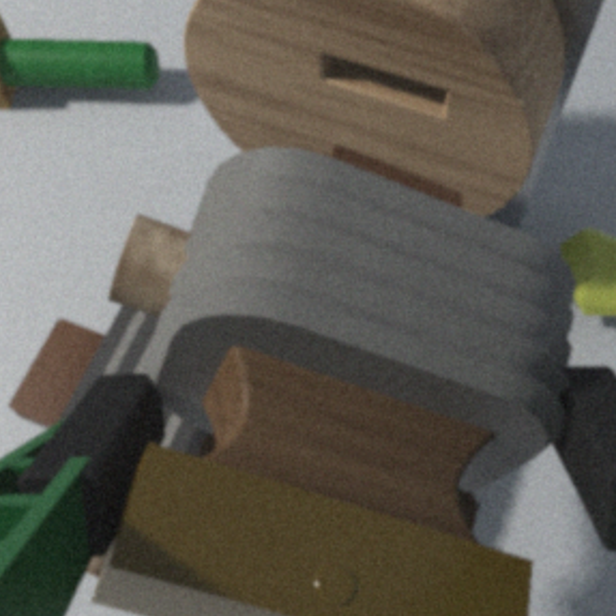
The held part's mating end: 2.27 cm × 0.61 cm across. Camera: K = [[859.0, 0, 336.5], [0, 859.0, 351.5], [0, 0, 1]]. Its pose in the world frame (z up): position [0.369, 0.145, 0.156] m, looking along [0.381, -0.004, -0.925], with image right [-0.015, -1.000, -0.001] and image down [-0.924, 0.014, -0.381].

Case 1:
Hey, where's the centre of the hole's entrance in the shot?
(383, 85)
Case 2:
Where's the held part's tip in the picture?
(393, 179)
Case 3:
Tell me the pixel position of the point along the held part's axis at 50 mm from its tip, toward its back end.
(335, 458)
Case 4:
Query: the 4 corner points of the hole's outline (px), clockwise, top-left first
(322, 54), (446, 92), (442, 116), (323, 79)
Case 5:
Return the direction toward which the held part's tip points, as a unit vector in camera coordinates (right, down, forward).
[0.19, -0.85, 0.49]
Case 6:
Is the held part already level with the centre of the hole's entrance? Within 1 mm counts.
No
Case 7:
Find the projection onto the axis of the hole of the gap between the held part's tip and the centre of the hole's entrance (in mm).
22 mm
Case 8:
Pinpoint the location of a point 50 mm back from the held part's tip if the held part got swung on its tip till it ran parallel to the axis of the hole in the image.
(276, 456)
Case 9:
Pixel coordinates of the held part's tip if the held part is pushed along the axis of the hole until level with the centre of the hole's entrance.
(436, 77)
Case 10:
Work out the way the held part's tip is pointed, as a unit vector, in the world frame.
[0.97, -0.20, -0.13]
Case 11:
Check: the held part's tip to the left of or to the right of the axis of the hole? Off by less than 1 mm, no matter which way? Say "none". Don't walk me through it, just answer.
Right
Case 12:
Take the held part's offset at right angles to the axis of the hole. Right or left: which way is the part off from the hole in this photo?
It's off to the right.
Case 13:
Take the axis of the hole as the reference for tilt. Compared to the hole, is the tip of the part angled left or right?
Left.
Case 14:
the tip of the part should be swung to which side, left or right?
right
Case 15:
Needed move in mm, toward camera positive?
-8 mm
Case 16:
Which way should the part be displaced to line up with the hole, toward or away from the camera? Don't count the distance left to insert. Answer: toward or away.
away
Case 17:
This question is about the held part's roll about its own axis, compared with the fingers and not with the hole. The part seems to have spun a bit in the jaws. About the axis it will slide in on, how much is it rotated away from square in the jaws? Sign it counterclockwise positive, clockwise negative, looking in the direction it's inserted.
-21°
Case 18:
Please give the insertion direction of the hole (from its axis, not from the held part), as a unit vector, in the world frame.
[0.93, -0.37, 0.00]
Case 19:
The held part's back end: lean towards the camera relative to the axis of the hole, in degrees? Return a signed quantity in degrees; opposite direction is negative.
9
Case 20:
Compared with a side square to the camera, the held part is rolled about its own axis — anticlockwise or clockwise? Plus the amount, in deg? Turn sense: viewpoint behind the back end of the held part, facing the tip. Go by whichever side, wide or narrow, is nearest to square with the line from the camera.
Clockwise, 15 degrees
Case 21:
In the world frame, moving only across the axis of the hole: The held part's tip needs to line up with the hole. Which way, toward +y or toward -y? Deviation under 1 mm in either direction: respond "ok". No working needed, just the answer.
+y
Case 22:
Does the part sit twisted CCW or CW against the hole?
It sits twisted 17° CW.
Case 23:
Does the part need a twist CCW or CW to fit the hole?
It needs a 17° twist CCW.
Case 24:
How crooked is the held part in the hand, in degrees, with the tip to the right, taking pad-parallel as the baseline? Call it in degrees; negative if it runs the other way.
11
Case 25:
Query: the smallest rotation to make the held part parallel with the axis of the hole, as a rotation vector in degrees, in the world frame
[-3, -7, -10]
